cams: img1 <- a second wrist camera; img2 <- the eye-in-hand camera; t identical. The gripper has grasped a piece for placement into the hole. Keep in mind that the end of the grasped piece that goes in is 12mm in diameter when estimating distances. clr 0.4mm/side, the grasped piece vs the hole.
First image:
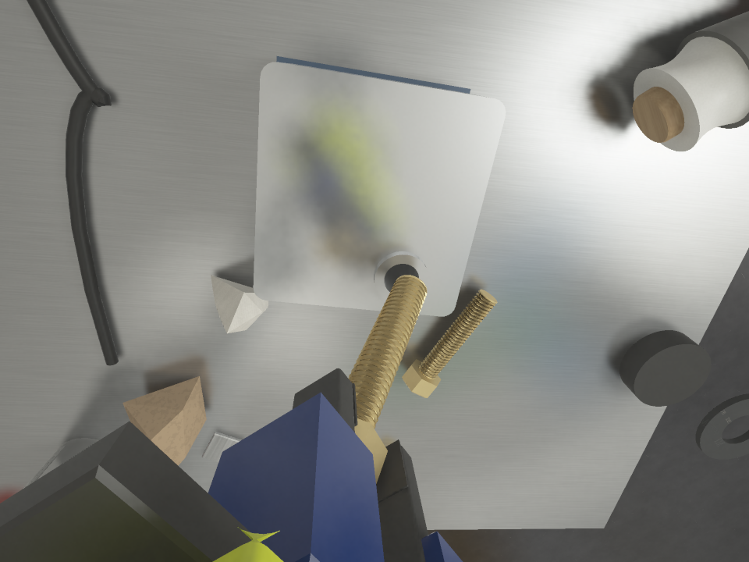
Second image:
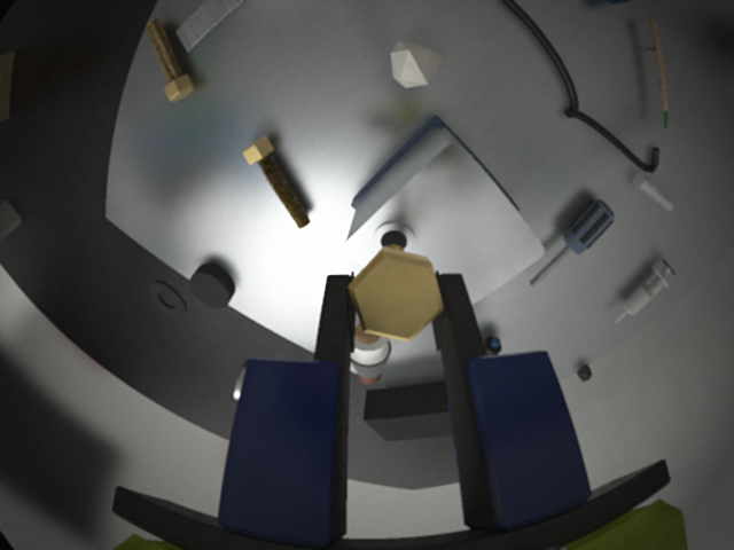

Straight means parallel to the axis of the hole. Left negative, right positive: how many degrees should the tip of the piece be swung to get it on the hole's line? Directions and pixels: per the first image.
-27°
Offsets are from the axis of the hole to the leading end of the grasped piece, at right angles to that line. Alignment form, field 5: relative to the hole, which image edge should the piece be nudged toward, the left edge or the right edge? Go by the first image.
Left edge
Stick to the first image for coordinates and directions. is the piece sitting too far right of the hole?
yes
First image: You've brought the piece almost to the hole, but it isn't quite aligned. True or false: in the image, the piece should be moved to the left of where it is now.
True
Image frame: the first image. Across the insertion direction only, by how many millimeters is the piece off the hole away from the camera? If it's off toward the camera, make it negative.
-1 mm
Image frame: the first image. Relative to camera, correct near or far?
Far
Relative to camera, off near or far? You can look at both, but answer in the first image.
Near
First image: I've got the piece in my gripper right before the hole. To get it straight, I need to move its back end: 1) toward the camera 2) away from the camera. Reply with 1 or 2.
1
